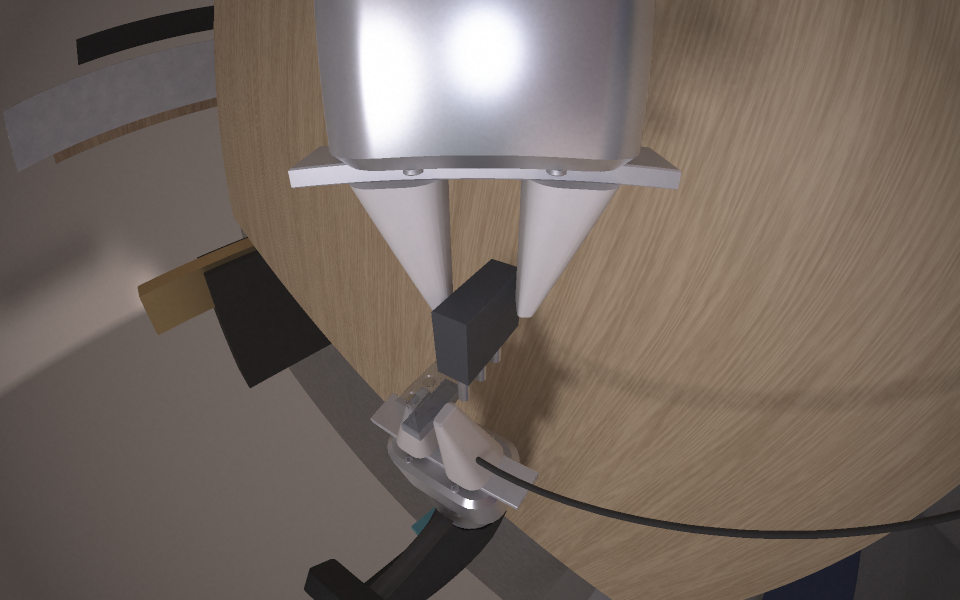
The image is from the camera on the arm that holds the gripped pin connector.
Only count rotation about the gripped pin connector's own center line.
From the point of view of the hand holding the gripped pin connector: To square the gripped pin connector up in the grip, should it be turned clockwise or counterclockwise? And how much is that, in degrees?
Counterclockwise, 31°
